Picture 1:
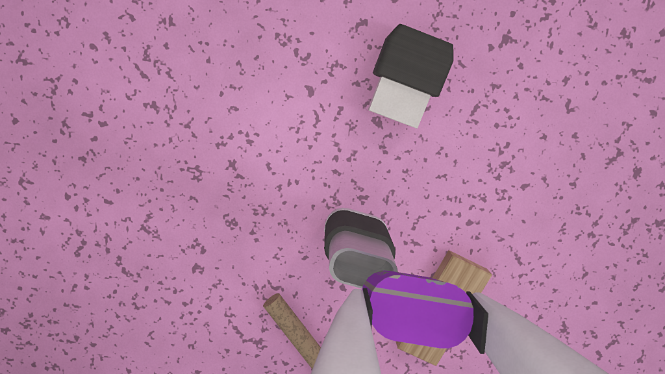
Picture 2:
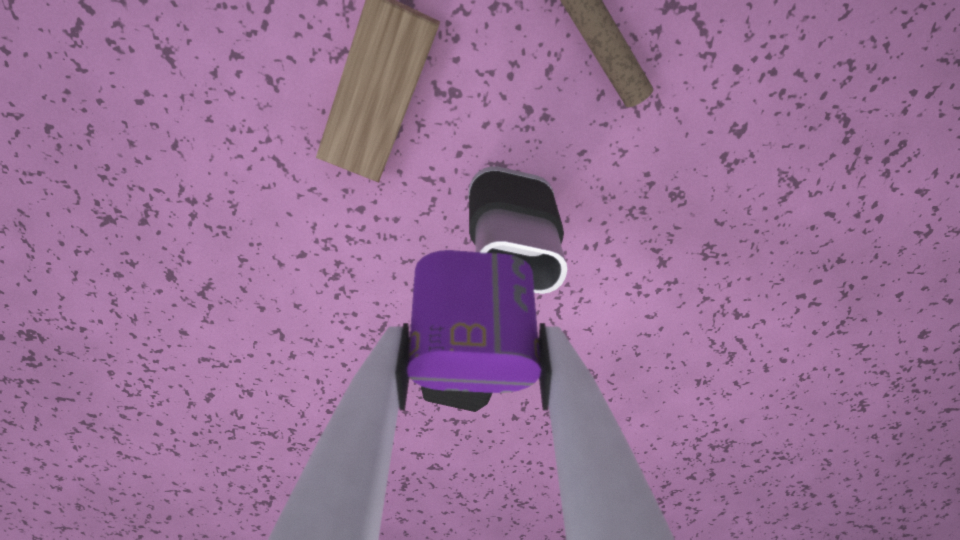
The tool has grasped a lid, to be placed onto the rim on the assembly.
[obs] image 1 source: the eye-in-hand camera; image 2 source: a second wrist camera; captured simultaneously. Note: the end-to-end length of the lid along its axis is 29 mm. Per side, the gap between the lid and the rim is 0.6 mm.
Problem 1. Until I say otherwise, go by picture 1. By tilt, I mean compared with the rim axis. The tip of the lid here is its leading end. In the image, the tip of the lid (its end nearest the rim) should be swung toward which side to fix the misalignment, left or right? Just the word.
right

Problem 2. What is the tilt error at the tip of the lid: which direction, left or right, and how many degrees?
Left, 6°

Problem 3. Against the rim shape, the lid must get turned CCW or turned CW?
CW

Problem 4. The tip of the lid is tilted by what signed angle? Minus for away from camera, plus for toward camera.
-19°

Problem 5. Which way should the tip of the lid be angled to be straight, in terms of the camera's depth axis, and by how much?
Toward the camera, 19°

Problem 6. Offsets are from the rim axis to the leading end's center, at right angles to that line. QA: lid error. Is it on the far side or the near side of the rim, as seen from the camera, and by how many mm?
Far side, 9.7 mm

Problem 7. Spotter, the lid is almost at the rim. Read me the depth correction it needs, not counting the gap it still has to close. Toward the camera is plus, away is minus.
+9.7 mm

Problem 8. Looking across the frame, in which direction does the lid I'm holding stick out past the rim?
To the right.

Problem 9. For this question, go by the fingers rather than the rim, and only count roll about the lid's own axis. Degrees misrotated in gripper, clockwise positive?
+7°

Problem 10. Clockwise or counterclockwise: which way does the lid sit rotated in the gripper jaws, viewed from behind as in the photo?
Clockwise

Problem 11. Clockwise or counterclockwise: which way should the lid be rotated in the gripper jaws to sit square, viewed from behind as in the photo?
Counterclockwise
